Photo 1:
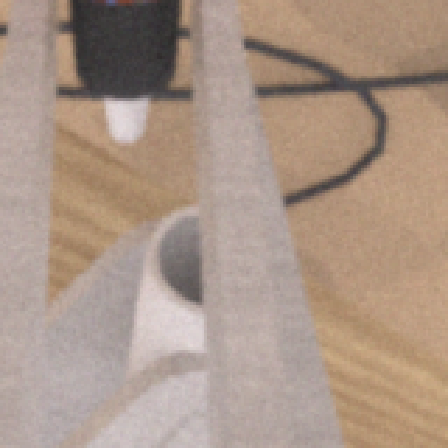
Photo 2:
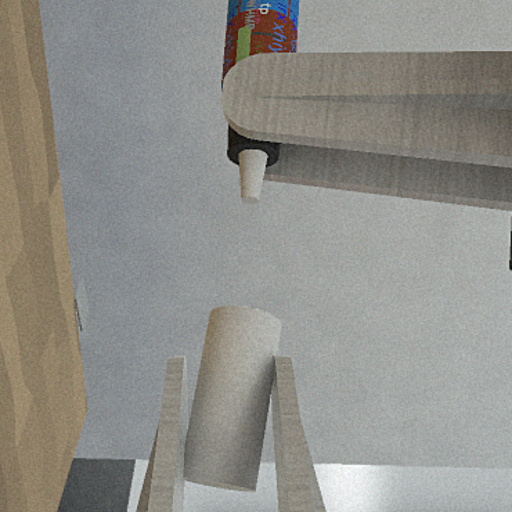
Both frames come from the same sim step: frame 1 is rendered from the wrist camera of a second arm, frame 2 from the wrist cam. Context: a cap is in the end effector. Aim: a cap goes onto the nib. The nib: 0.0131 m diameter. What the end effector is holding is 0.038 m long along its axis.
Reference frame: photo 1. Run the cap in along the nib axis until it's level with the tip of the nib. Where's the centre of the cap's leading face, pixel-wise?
x=216, y=127

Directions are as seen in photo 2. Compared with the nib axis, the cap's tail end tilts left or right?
left

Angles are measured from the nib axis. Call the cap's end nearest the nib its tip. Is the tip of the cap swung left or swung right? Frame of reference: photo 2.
It's swung right.

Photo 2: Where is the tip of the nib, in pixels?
x=250, y=200

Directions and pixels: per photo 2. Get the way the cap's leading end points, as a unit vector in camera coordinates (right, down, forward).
[0.17, -0.94, 0.29]

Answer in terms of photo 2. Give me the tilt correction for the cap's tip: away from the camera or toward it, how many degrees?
Toward the camera, 5°

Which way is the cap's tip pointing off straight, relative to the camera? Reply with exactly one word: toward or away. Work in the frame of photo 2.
away

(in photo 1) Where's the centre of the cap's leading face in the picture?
x=211, y=259

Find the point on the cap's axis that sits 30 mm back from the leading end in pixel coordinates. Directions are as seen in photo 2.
x=223, y=447

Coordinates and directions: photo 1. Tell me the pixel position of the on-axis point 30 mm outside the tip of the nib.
x=128, y=288

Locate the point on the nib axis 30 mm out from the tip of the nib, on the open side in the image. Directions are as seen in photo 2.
x=240, y=331

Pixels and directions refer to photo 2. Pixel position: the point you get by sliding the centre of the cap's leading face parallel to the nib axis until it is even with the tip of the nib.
x=252, y=219

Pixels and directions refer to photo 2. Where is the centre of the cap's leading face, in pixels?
x=245, y=318

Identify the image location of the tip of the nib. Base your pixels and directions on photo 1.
x=126, y=129

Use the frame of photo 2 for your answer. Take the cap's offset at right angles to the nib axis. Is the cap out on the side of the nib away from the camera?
Yes

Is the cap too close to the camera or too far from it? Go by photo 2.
Too far

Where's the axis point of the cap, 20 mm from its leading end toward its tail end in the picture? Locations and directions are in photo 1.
x=192, y=340

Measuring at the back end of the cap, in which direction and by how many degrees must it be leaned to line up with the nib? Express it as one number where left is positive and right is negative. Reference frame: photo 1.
-6°

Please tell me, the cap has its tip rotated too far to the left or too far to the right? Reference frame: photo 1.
Too far to the right.
